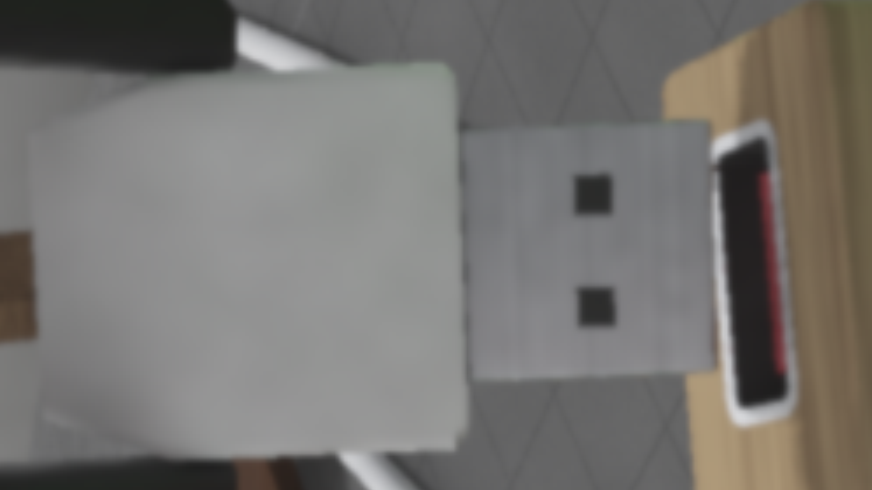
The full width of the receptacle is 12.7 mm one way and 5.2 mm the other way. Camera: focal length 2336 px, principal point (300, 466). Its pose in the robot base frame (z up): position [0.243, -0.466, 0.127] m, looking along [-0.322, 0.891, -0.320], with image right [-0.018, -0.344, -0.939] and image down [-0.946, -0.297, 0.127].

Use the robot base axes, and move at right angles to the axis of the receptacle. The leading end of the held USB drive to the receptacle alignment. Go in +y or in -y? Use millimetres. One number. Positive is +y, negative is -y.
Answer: -0.6
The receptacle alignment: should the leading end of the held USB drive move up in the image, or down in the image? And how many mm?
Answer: 1.4 mm down
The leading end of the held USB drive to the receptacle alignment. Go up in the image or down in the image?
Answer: down
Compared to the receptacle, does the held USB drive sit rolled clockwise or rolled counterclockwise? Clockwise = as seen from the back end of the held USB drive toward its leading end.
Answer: clockwise
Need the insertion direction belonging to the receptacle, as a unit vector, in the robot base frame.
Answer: [-0.07, -0.03, -1.00]
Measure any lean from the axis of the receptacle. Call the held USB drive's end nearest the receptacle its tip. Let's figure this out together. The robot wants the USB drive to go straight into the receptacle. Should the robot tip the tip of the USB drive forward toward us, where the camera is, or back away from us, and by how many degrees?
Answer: Back away from us, 20.7 degrees.
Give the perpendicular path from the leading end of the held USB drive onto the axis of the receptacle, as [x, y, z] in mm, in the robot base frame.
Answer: [-1.3, -0.6, 0.1]
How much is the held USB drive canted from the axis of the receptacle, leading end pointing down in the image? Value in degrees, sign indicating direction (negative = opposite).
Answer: -1.1
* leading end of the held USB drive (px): (709, 245)
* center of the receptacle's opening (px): (752, 274)
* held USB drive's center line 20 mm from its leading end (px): (294, 263)
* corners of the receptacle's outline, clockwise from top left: (714, 156), (767, 132), (791, 399), (736, 411)
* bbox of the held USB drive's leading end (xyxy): [700, 117, 719, 373]
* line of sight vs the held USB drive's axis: 82.2 deg
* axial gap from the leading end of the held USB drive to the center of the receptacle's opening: 2.1 mm
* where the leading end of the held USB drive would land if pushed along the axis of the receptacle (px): (749, 245)
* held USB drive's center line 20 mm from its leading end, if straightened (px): (316, 253)
